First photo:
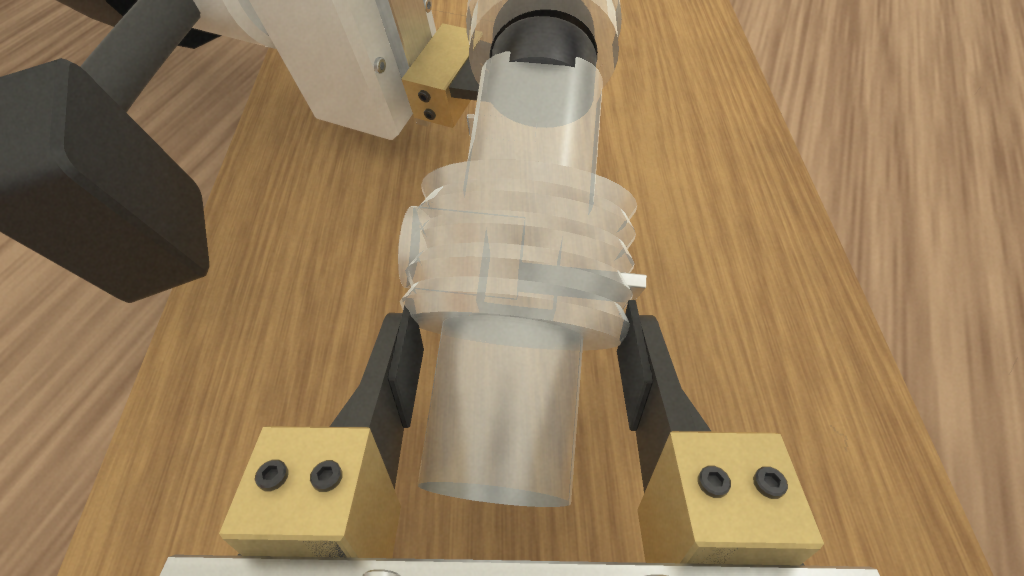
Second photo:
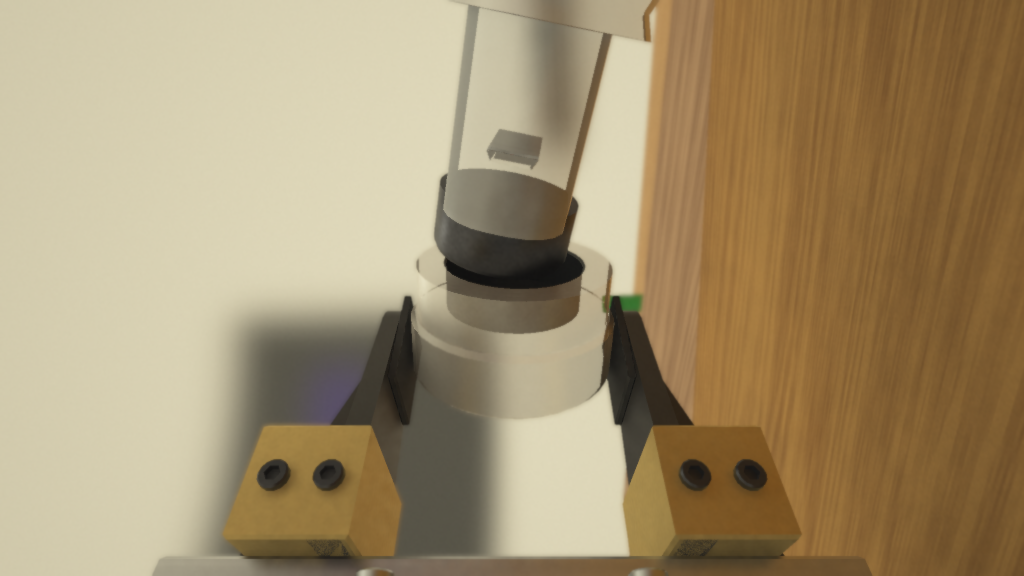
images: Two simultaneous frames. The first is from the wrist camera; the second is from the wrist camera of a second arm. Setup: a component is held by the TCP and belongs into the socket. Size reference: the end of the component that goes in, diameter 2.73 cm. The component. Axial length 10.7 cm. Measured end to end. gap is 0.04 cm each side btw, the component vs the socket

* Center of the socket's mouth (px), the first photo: [543, 59]
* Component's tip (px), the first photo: [544, 56]
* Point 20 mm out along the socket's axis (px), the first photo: [543, 115]
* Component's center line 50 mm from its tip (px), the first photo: [524, 231]
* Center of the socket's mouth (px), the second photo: [514, 261]
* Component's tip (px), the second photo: [499, 248]
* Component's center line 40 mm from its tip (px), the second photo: [539, 34]
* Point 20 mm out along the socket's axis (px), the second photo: [517, 162]
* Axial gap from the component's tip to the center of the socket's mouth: 2.5 mm
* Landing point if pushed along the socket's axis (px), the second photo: [499, 260]
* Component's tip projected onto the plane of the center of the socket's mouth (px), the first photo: [544, 49]
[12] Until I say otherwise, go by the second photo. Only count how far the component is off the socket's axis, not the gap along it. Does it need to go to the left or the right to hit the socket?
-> right
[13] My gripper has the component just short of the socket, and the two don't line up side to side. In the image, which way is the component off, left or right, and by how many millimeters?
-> Left, 3.2 mm
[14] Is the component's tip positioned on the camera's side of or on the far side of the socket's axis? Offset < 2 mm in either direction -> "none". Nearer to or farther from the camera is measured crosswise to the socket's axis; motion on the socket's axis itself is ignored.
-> none
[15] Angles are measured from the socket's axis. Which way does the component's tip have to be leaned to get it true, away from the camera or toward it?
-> Toward
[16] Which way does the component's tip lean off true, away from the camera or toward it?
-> Away
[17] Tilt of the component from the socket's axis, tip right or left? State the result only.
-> Left
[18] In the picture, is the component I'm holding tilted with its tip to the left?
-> Yes
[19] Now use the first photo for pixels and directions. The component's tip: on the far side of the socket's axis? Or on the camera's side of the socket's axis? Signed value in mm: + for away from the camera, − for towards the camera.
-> -3.2
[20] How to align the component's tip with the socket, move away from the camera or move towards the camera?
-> Away
